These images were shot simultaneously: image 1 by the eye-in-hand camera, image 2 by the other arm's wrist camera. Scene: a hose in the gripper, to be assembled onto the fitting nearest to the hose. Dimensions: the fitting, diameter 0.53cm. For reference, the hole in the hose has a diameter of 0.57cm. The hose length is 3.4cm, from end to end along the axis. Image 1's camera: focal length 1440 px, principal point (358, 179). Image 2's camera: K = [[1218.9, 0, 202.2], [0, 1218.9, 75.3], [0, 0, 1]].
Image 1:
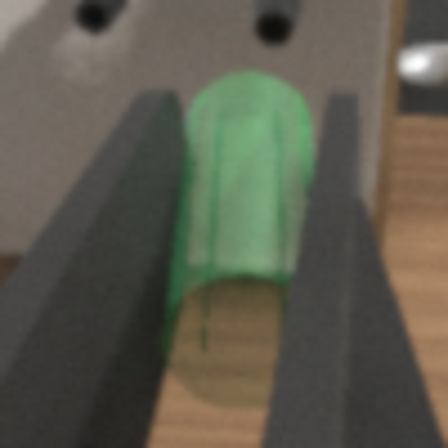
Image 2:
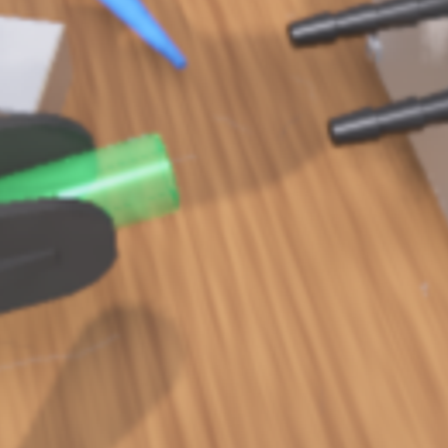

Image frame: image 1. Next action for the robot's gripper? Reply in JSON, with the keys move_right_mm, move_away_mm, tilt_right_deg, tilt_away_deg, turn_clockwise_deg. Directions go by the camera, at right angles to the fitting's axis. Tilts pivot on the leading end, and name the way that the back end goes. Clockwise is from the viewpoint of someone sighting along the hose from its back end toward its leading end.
{"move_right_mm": 0.5, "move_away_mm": -0.8, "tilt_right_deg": -4, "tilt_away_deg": 0, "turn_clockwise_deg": 0}
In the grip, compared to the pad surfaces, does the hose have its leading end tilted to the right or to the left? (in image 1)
left
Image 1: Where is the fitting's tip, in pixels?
(273, 29)
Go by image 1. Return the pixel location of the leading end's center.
(249, 128)
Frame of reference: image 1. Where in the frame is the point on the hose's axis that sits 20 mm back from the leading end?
(246, 240)
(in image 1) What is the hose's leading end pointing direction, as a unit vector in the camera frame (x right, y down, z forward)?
[-0.06, -0.46, 0.89]
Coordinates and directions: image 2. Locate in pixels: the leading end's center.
(167, 171)
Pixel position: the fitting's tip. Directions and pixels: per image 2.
(331, 133)
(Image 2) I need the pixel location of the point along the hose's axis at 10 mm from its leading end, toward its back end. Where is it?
(96, 192)
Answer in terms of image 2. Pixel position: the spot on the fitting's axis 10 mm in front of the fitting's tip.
(261, 150)
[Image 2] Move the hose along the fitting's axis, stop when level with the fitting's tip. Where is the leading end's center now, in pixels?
(329, 133)
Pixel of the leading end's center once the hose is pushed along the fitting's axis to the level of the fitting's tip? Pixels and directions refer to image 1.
(267, 35)
